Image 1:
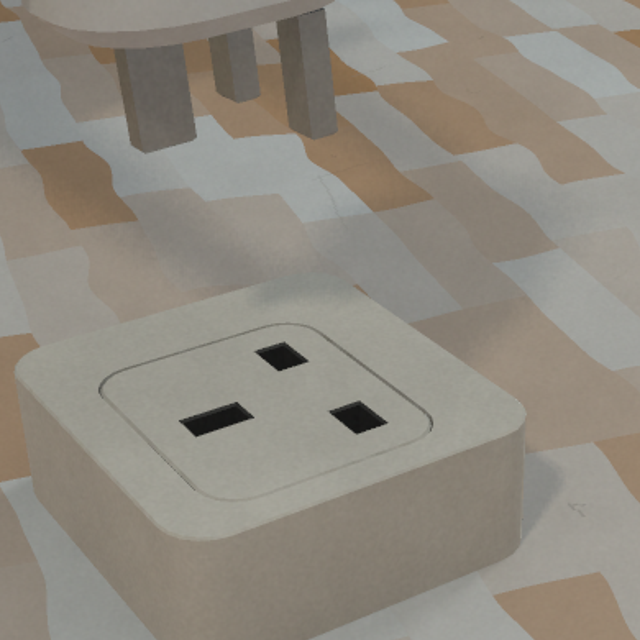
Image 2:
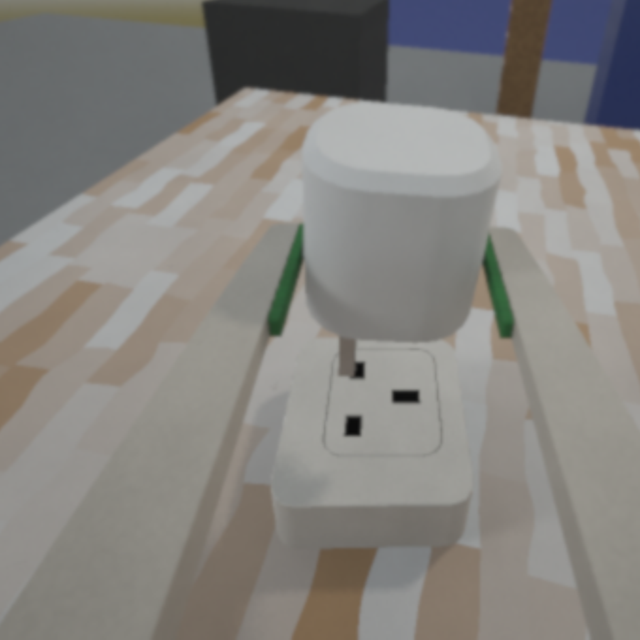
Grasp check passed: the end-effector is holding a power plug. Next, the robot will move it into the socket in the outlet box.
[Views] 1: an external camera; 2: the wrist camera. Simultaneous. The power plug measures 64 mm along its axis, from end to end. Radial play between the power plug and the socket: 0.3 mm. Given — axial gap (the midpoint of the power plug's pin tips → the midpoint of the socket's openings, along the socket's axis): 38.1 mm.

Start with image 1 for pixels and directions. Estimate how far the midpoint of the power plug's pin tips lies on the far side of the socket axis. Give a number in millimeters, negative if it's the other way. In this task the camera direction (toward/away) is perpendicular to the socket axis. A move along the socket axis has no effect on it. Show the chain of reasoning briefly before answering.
Image 1: tip at [214, 130], socket at [262, 404]
Image 2: tip at [384, 336], socket at [383, 396]
Let g be the gap along the axis, d the offset away from image 1's camera, and s the offset to the right in image 1
s ≈ -4.0 mm
In image 1 it looks 37.6 mm out along the axis: 0.86 g + 0.5 d + 0.01 s = 37.6
In image 2 it looks 15.7 mm out along the axis: 0.62 g - 0.71 d + 0.34 s = 15.7
Solving: g = 38.3 mm, d = 9.4 mm
Answer: 9.4
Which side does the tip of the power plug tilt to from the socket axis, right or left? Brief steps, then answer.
Tip at [214, 130]
10 mm back along its center line: [203, 58]
If it were straight, that would be at [208, 58]
The difference has a component of 5.2 px left
At about 7.54 px/mm, that's 5.2 / 7.54 = 0.7 mm
Its upper end leans asin(0.7 / 10) = 4° that way, so its tip points right
Answer: Right
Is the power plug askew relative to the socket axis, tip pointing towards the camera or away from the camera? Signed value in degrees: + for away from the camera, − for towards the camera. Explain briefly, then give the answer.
If it were straight, the power plug would be seen about 70° from end-on
It's seen about 72° from end-on
Its upper end leans 72 - 70 = 2° away from the camera, so its tip points towards the camera
Answer: -2
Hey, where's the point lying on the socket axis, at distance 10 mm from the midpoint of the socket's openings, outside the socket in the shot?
[258, 343]
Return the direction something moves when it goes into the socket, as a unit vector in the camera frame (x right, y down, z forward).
[0.01, 0.83, 0.56]
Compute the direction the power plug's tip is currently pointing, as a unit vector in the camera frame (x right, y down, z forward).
[0.09, 0.85, 0.53]
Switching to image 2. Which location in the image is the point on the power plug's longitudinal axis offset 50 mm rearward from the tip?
[399, 188]
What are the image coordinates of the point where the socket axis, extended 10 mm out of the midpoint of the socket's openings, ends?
[384, 375]
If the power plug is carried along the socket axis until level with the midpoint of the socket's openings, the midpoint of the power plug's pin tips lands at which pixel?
[381, 423]
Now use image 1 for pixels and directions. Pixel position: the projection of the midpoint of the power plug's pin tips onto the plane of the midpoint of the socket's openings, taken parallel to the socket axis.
[233, 374]
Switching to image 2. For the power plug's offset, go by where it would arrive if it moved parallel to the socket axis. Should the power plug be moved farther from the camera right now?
Yes
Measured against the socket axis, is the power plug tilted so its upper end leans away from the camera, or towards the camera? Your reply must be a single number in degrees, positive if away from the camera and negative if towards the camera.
-4
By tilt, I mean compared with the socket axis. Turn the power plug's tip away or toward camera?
toward
